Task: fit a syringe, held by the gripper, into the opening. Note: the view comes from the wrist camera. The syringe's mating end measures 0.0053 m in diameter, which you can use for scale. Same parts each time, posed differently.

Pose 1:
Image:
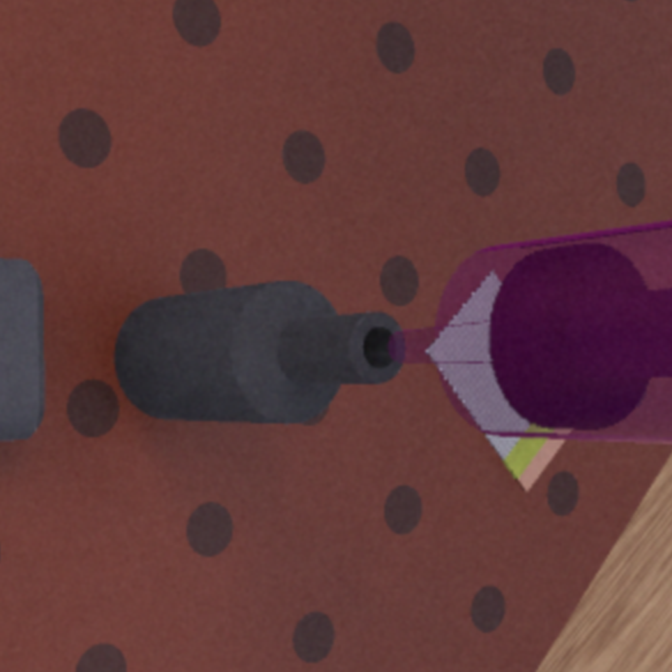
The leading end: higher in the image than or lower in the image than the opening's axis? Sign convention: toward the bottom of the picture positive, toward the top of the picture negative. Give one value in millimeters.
0

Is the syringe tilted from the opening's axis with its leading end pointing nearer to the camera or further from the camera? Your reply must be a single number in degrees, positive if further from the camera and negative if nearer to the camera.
0.0

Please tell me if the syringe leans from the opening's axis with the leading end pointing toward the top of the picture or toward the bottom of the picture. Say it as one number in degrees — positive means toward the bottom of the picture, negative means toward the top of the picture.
0.0

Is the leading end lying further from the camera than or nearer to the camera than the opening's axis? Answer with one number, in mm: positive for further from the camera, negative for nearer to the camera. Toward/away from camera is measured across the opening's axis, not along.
0

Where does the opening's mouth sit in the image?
(379, 347)

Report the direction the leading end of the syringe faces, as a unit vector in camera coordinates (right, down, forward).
[-0.51, -0.03, 0.86]

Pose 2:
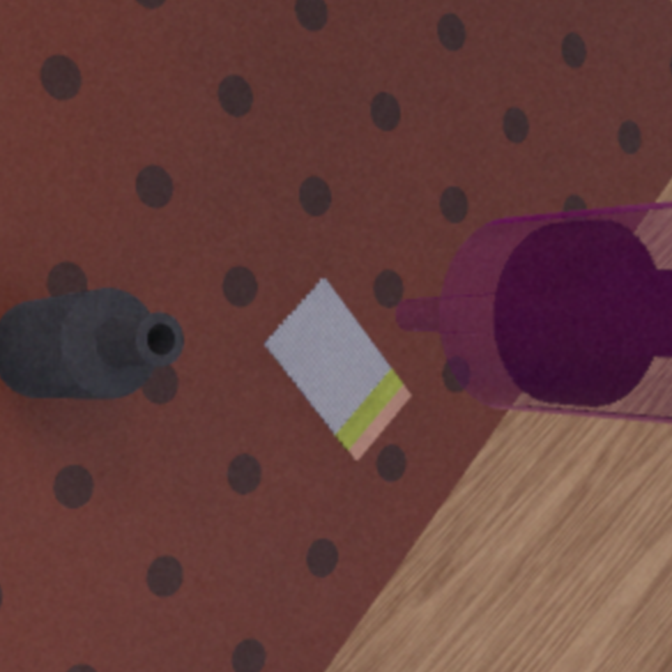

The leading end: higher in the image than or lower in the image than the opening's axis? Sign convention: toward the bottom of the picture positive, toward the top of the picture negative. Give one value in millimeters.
-1

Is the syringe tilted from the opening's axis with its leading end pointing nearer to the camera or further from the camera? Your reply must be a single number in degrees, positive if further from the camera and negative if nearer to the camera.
-0.1

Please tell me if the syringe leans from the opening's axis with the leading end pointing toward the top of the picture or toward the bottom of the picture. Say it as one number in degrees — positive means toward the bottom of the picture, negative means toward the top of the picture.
-3.0

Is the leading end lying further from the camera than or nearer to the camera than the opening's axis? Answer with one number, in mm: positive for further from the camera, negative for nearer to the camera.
1

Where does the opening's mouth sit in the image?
(161, 339)

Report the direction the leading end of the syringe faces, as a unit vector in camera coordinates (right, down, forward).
[-0.50, -0.09, 0.86]

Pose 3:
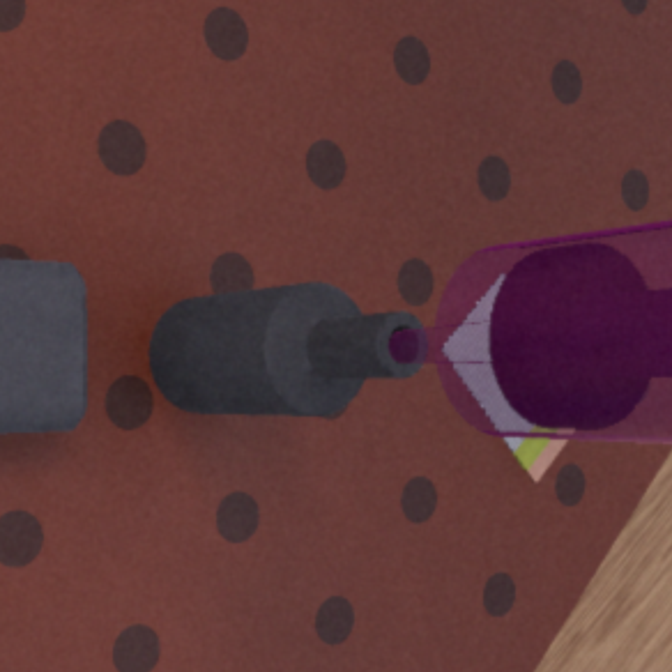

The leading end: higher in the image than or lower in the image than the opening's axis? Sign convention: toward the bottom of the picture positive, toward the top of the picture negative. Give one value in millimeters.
0

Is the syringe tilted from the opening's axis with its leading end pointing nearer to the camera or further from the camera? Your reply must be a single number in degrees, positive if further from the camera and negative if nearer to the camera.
0.0

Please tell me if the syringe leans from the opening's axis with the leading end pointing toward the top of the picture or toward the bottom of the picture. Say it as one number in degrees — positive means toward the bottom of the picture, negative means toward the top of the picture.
0.0

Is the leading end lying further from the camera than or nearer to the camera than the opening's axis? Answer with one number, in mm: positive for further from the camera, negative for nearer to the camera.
-12

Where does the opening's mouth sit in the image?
(404, 344)

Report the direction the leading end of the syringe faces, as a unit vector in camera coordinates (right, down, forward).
[-0.51, -0.03, 0.86]

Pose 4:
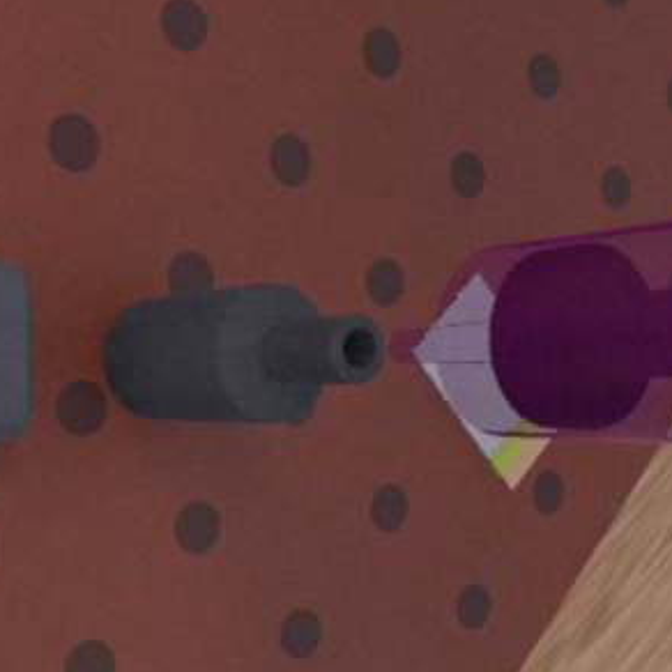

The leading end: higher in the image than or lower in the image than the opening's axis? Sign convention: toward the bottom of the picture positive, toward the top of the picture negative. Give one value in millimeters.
0

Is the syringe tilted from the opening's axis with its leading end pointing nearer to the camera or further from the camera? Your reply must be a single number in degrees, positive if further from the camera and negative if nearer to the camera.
0.0

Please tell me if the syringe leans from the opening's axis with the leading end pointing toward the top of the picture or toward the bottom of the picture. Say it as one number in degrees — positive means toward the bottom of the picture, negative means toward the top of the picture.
0.0

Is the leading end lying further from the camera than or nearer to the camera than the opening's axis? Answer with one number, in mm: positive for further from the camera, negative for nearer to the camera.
0

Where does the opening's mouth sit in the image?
(359, 348)

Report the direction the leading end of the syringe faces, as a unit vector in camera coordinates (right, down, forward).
[-0.51, -0.03, 0.86]

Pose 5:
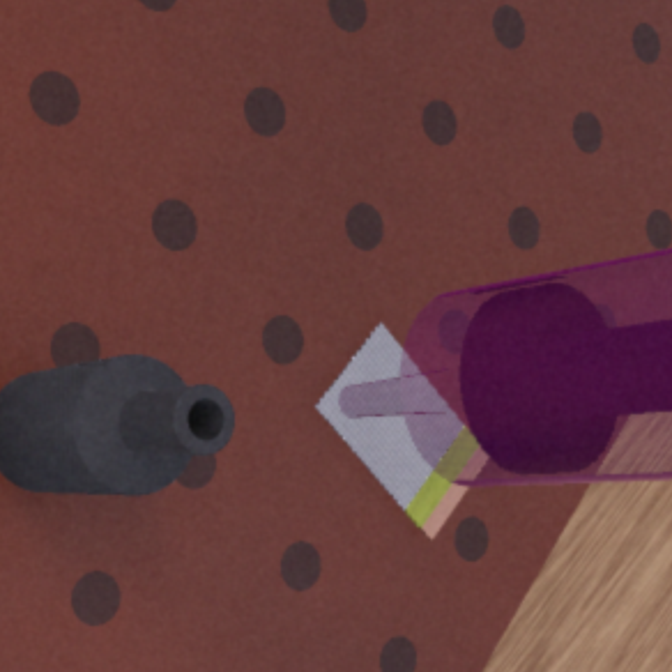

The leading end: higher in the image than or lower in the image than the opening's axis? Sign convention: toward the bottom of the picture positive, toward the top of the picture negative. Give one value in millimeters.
-1

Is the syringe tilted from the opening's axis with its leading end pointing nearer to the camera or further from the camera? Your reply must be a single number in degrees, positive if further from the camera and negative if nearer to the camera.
-8.0

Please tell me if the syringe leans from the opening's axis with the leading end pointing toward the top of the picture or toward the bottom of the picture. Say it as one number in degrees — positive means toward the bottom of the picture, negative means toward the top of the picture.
1.2

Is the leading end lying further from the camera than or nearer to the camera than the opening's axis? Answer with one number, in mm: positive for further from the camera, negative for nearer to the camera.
11

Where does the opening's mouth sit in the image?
(206, 419)

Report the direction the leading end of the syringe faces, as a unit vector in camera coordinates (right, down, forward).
[-0.61, 0.05, 0.79]

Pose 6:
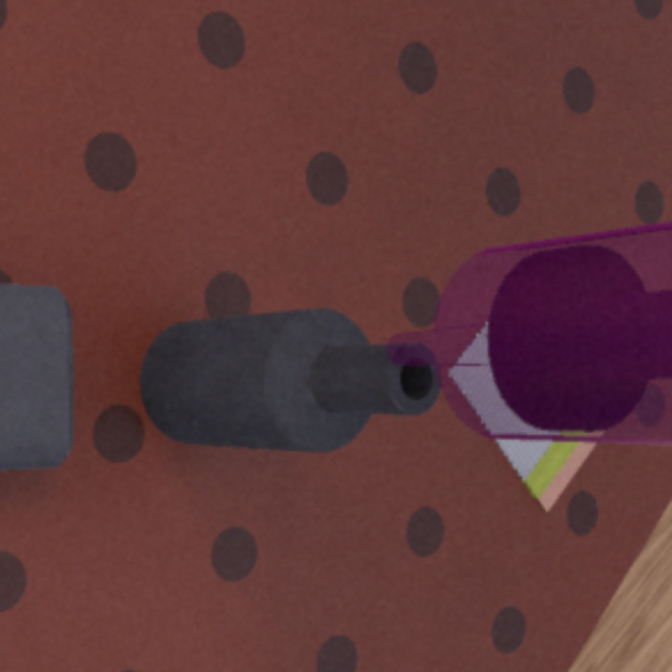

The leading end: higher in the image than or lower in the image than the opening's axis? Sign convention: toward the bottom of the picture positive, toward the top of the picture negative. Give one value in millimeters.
-4

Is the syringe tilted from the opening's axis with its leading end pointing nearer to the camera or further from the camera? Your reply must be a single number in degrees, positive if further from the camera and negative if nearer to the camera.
0.2

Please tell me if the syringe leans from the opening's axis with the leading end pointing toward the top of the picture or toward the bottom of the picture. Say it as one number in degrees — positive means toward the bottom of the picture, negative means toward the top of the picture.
0.2

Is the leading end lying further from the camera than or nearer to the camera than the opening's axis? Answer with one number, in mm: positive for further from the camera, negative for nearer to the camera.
-4

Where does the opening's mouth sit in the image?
(416, 378)

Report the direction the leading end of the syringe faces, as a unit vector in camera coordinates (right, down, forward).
[-0.52, -0.03, 0.86]

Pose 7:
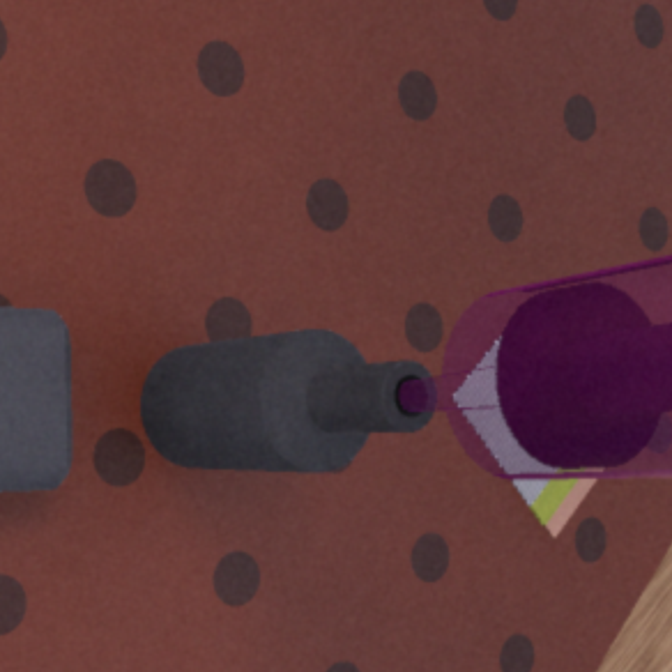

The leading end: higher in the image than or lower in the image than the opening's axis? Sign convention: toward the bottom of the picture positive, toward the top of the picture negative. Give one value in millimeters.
0

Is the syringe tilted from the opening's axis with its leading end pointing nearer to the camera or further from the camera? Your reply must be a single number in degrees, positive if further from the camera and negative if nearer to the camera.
0.6

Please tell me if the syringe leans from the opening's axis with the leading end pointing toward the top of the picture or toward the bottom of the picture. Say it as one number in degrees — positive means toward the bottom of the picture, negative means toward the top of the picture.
2.4

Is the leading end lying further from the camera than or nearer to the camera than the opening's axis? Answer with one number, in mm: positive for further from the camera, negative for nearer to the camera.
-1

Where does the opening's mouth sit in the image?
(411, 396)

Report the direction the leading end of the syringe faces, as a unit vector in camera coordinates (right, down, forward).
[-0.49, 0.04, 0.87]

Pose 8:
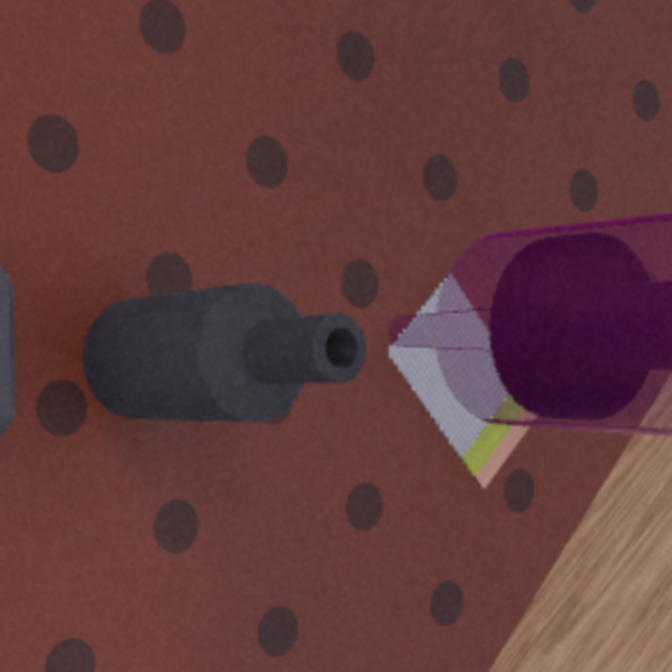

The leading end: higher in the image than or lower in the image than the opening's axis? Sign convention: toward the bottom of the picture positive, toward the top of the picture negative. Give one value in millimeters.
-2

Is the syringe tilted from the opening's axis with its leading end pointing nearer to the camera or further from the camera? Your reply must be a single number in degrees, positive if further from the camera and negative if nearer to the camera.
2.0

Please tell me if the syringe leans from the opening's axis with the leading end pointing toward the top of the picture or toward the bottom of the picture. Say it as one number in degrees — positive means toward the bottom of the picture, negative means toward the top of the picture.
-1.7

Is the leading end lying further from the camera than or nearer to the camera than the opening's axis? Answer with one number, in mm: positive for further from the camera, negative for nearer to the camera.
1

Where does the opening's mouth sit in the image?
(341, 348)

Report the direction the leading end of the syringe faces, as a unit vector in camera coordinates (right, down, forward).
[-0.51, -0.06, 0.86]
